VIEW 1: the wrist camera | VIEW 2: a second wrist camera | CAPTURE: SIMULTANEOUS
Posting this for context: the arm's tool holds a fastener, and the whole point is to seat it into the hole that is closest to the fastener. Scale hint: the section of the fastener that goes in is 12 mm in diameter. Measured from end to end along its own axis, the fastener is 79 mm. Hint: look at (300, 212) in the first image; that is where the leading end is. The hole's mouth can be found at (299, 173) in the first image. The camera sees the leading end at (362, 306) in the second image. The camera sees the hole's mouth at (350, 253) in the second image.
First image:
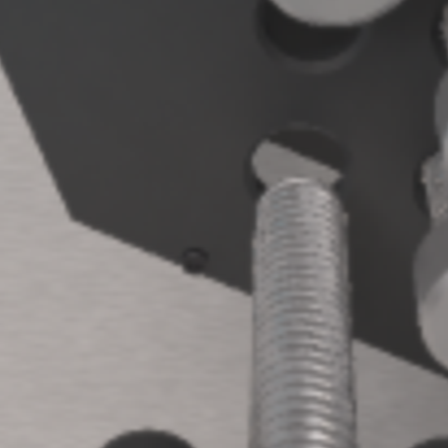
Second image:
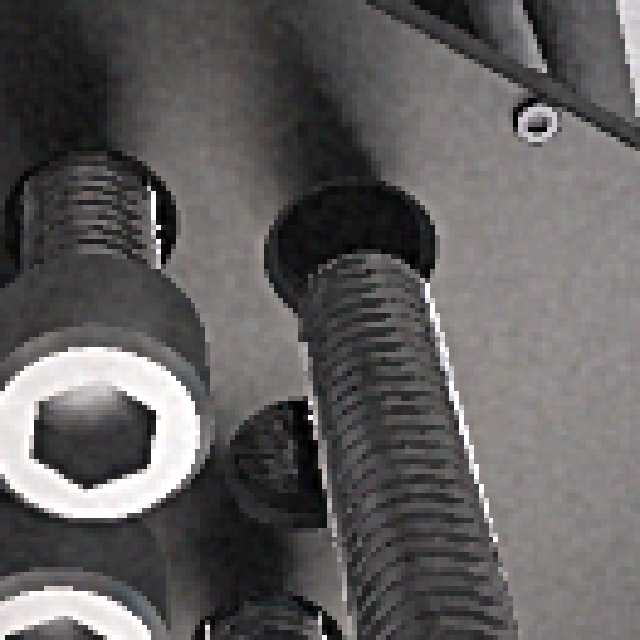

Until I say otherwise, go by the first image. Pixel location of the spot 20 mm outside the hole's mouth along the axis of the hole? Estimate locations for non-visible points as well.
(301, 255)
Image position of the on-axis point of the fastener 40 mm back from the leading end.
(302, 408)
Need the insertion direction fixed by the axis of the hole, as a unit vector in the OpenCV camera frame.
[0.05, -0.43, 0.90]
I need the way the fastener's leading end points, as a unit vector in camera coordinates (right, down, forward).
[0.06, -0.43, 0.90]
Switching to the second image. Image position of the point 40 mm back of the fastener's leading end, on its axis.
(427, 599)
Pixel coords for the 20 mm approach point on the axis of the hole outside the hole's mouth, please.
(375, 377)
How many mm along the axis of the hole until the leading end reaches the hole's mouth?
9 mm
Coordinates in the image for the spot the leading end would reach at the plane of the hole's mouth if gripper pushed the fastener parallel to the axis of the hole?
(351, 250)
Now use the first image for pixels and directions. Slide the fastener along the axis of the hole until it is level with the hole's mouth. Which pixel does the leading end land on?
(299, 175)
